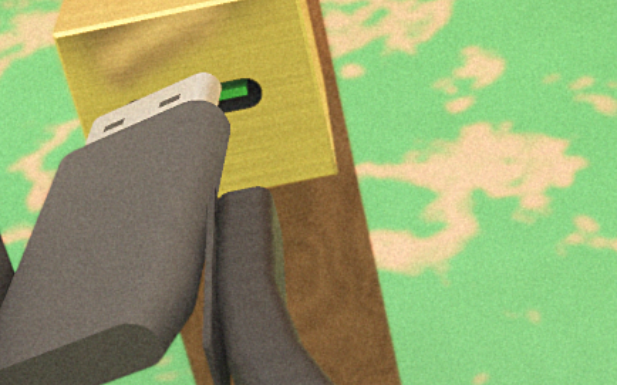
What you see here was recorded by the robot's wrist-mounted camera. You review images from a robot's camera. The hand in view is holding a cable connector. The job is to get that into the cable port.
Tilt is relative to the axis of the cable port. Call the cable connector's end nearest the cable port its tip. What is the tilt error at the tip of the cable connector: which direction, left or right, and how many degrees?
Right, 6°
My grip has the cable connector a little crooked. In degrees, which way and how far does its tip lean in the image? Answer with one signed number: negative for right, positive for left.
-6°
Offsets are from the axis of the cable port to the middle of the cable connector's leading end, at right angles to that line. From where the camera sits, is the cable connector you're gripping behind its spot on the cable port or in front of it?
In front
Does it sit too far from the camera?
No.
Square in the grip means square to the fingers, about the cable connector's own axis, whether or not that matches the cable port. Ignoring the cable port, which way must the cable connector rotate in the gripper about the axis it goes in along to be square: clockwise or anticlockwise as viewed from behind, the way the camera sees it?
clockwise
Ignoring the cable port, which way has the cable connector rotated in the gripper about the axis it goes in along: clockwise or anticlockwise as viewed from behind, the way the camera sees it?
anticlockwise
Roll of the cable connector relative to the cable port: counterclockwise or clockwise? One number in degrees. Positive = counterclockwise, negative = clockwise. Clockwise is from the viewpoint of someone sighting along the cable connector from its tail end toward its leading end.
17
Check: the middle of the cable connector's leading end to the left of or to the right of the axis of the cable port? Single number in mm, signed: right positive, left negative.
-4.9
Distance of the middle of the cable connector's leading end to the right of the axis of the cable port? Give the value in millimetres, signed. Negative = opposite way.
-4.9
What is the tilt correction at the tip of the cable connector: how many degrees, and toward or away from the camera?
7° away from the camera
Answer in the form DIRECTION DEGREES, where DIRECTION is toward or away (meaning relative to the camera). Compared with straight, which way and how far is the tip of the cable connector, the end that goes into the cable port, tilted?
toward 7
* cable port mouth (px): (192, 104)
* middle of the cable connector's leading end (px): (156, 107)
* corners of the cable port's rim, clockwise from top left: (120, 103), (257, 74), (264, 105), (129, 132)
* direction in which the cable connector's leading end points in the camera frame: [0.07, -0.48, 0.87]
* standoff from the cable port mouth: 8.6 mm
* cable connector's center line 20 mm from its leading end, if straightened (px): (145, 188)
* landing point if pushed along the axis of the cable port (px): (160, 77)
